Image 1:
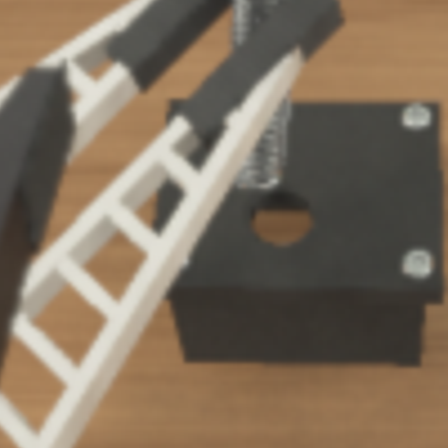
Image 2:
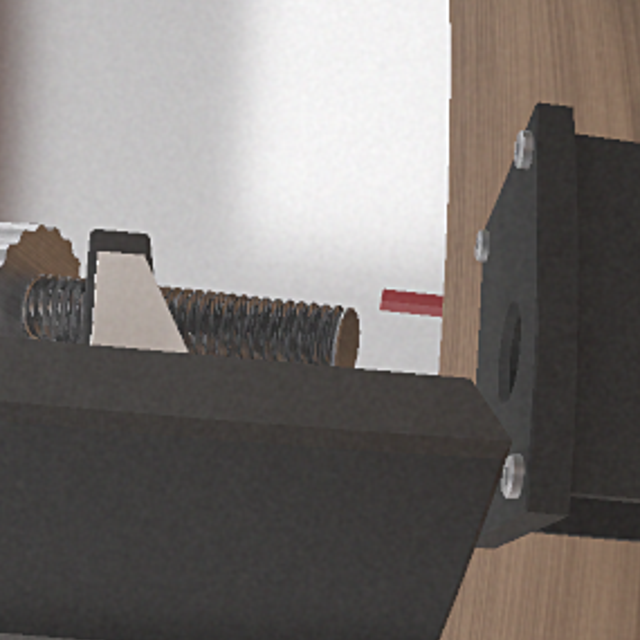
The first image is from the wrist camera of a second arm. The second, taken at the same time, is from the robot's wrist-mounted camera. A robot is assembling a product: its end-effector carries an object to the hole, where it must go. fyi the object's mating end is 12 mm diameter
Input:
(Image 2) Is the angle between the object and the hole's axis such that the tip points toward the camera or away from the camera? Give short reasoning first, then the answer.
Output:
If it were straight, the object would be seen about 89° from end-on
It's seen about 106° from end-on
Its back end leans 106 - 89 = 17° away from the camera, so its tip points toward the camera
Answer: Toward
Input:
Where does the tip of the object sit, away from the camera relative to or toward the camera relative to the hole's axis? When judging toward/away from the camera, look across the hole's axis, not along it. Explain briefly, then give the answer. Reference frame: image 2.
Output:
Image 2: tip at (349, 346), hole at (509, 352)
Image 1: tip at (252, 171), hole at (281, 213)
Let g be the gap along the axis, d the offset away from image 2's camera, and s the offset downward in image 2
s ≈ 1.7 mm
In image 2 it looks 23.6 mm out along the axis: 0.98 g + 0.19 d = 23.6
In image 1 it looks 8.6 mm out along the axis: 0.55 g + 0.76 d + 0.35 s = 8.6
Solving: g = 25.6 mm, d = -8.0 mm
Answer: Toward
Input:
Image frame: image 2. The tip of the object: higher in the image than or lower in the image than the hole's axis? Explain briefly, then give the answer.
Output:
Tip at (349, 346), hole at (509, 352)
Gap along the axis ≈ 25.6 mm
Pushed straight in, it lands at (517, 365)
Its miss has a component of 11.1 px down in the image
Scale that way ≈ 6.6 px/mm
Offset = 11.1 / 6.6 = 1.7 mm
Answer: Lower
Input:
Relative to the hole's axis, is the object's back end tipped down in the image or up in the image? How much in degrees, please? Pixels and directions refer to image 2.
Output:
Up, 1°
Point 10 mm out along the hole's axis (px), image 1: (278, 186)
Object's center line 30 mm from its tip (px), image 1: (262, 43)
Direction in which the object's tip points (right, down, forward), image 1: [-0.12, 0.81, 0.57]
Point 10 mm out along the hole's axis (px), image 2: (447, 345)
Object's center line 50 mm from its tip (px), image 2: (66, 310)
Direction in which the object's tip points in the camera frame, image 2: [0.86, 0.12, -0.50]
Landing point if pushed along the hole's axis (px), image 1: (260, 241)
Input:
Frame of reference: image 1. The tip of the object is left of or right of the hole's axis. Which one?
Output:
Left
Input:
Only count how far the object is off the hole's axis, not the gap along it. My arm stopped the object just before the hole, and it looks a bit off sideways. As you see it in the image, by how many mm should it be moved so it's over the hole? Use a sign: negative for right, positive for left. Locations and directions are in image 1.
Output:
-5.0 mm
